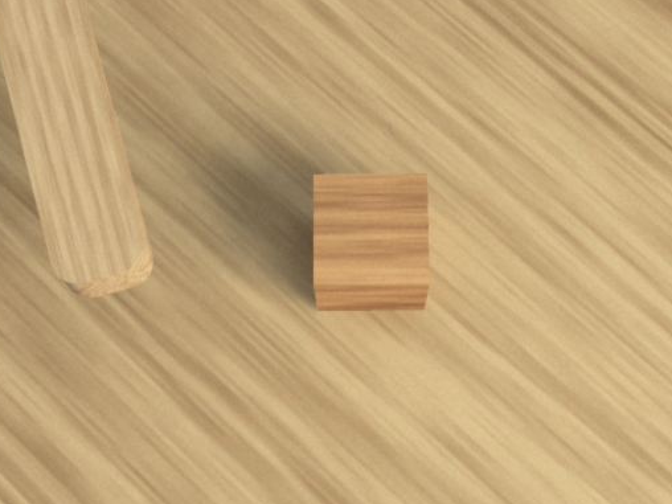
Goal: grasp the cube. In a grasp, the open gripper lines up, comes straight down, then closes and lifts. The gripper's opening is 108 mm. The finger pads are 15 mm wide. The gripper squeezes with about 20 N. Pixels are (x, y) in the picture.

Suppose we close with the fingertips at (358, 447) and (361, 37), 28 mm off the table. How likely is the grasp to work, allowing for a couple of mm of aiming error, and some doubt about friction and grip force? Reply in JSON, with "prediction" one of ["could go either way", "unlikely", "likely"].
{"prediction": "could go either way"}
